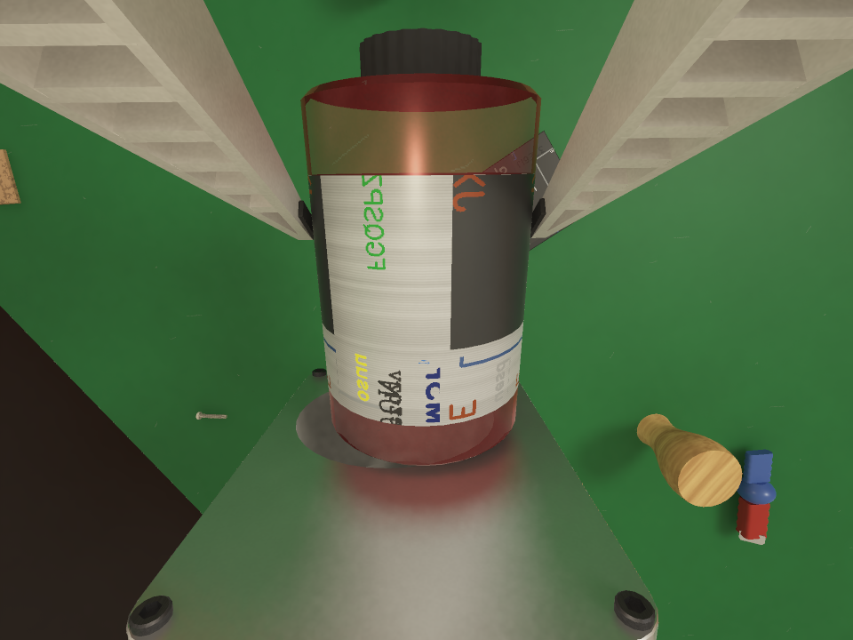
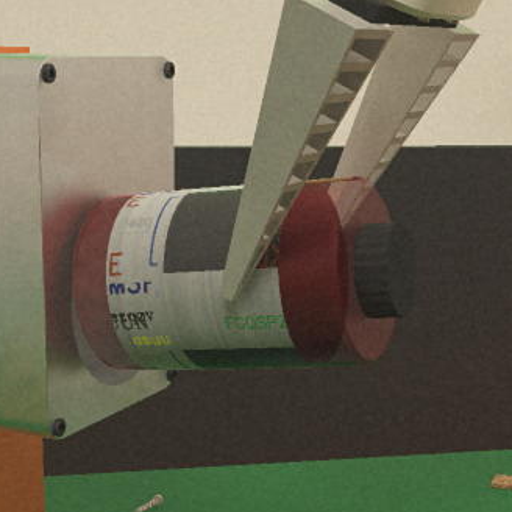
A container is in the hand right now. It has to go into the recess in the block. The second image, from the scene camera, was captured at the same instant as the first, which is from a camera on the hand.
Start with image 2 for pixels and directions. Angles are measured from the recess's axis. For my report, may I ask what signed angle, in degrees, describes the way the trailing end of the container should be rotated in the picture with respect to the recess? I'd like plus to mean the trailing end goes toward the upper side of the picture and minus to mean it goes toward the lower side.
-7°
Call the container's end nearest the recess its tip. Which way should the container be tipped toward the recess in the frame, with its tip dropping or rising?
rising
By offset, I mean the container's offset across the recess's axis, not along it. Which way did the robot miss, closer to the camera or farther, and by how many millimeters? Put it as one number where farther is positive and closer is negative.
-11.2 mm
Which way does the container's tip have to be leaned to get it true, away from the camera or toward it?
Toward
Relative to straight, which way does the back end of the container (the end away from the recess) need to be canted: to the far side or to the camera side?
Far side
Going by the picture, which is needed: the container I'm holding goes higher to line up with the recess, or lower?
lower
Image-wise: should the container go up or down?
Down
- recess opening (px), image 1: (396, 412)
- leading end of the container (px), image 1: (423, 408)
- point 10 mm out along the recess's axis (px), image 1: (395, 387)
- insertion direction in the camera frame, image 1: [0.01, 0.97, 0.22]
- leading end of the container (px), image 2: (117, 283)
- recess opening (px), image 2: (121, 291)
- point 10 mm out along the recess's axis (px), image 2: (144, 293)
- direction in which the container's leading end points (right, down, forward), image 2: [-0.92, 0.02, 0.39]
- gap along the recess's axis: 4.0 mm
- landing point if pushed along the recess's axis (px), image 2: (107, 282)
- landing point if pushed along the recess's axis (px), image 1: (423, 418)
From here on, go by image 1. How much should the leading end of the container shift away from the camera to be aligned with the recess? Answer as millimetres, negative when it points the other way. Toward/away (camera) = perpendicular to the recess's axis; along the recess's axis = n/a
5.5
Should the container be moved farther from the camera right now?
Yes
